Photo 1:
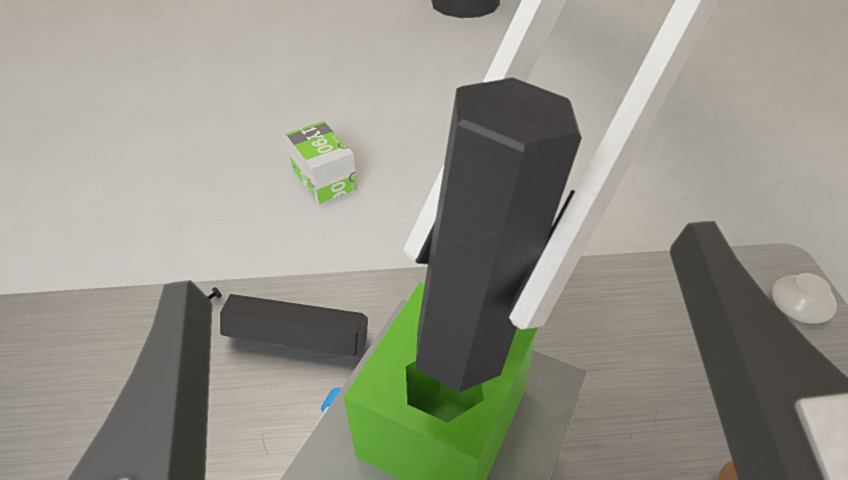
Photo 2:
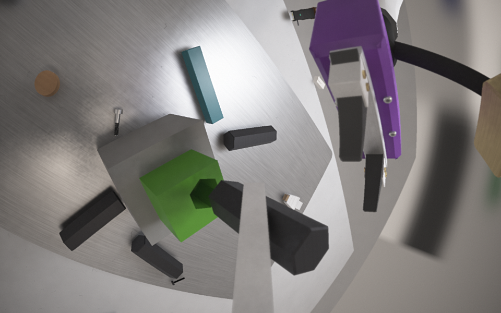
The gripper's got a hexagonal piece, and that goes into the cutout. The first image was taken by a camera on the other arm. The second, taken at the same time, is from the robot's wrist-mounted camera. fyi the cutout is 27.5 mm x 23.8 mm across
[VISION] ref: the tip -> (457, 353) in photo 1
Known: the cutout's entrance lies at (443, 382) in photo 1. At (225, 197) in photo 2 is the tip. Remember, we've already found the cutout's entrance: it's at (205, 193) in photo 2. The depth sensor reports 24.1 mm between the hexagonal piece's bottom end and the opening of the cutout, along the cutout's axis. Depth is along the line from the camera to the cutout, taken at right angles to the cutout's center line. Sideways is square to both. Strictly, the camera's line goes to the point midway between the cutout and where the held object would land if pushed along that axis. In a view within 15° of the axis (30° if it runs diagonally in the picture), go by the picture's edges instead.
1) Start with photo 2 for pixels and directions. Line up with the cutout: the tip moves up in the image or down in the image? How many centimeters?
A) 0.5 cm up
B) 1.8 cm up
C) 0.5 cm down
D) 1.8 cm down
C

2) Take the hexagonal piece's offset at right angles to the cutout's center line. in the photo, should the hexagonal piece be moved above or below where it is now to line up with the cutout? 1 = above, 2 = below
2

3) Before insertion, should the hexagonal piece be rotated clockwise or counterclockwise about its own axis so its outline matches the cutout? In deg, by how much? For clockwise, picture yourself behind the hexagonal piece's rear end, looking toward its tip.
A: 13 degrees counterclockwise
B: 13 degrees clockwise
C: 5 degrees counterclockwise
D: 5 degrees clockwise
C

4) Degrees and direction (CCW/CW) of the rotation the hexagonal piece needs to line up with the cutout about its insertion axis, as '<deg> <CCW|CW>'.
5 CCW

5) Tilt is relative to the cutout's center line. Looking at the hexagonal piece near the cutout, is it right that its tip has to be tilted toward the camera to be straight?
Yes
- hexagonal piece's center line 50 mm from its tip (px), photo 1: (490, 220)
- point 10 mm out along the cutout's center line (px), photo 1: (444, 365)
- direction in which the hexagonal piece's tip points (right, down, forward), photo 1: [-0.11, 0.73, 0.68]
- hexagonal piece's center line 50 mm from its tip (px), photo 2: (272, 227)
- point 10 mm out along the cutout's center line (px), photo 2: (212, 198)
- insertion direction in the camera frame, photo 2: [-0.65, -0.23, 0.73]
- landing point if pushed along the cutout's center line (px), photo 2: (206, 186)
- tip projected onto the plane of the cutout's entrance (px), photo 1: (455, 397)

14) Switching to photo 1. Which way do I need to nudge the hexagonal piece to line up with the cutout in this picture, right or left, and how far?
Left, 4 mm

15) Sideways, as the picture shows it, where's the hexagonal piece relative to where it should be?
Too far right
